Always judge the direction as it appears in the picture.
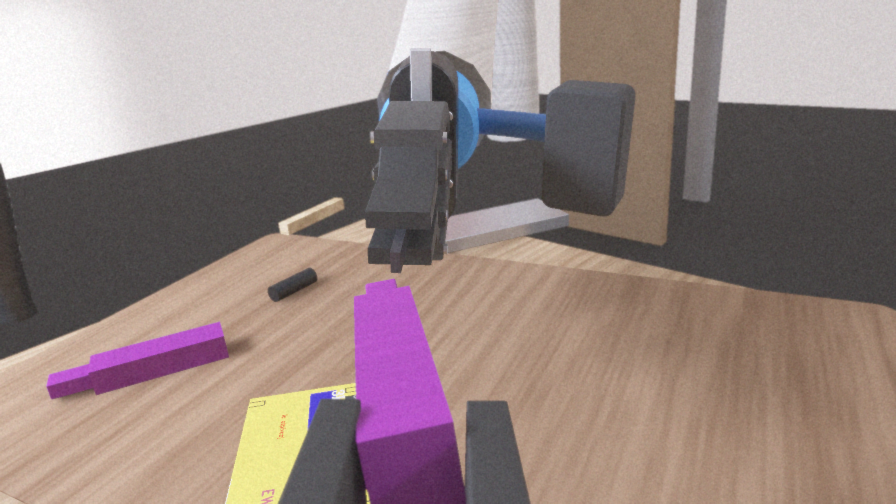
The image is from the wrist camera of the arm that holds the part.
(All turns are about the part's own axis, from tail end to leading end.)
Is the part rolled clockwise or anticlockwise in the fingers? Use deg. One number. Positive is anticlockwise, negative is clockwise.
9

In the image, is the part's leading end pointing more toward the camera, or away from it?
Away
